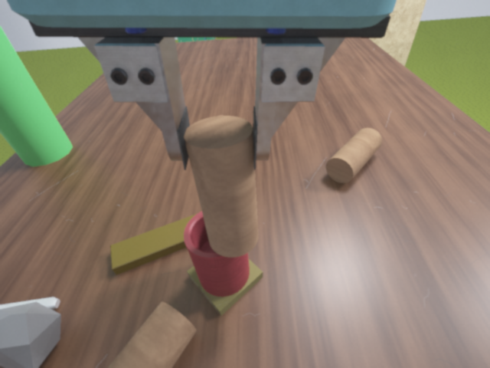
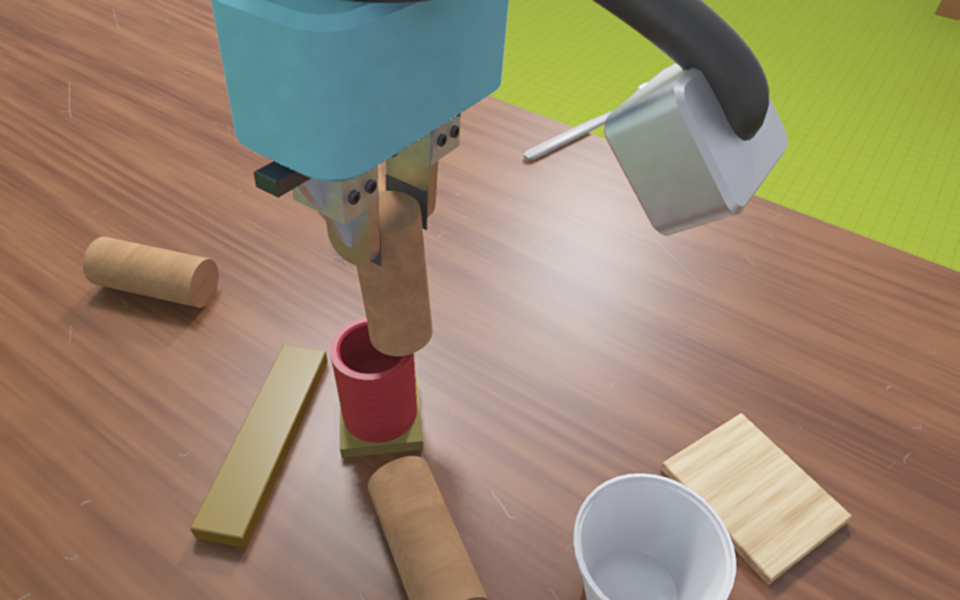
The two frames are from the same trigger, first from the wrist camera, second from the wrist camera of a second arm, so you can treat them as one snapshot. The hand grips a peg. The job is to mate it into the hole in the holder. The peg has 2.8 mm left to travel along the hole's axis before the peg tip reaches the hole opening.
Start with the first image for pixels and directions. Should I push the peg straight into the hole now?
No. Swing the peg's back end 4° toward the camera, pivoting on its leading end. Move the peg 9.9 mm left and 9.2 mm away from the camera. Then slide it straight in.
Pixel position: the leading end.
[233, 236]
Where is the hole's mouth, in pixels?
[214, 230]
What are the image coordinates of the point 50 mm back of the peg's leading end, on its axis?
[222, 159]
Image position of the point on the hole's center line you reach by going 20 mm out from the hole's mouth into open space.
[208, 206]
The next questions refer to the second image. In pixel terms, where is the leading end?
[401, 332]
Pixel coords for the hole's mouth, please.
[371, 346]
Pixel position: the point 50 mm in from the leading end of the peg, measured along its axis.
[388, 241]
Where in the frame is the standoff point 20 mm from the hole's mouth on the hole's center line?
[367, 314]
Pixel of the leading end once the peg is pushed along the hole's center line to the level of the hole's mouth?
[401, 336]
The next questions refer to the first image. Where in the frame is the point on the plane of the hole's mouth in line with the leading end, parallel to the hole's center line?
[234, 239]
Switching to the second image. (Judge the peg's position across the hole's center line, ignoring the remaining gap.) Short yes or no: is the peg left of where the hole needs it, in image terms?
No
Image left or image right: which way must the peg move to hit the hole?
Image left
